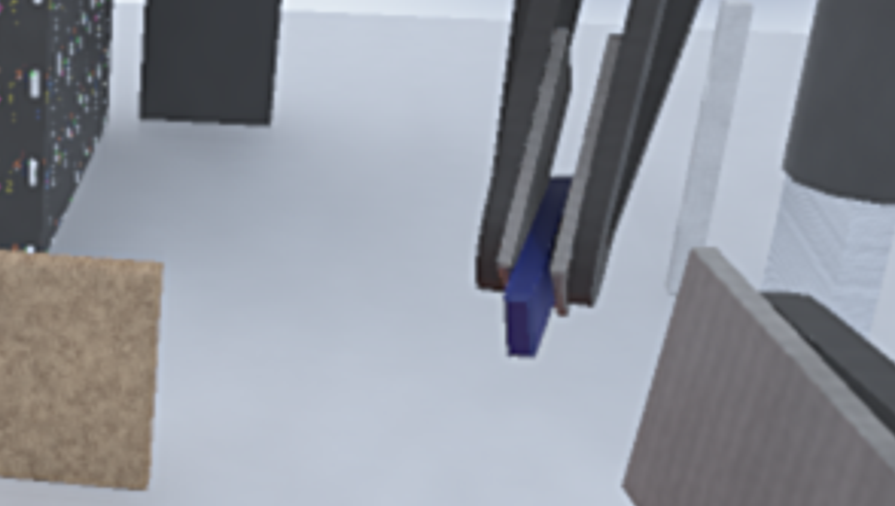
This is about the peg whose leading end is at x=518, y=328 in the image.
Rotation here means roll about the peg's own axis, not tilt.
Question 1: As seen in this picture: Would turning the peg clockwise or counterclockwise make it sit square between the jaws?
clockwise
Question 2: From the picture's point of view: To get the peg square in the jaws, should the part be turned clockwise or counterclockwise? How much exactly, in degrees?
9° clockwise
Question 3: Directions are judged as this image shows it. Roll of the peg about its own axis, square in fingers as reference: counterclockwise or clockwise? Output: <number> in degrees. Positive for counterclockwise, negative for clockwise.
9
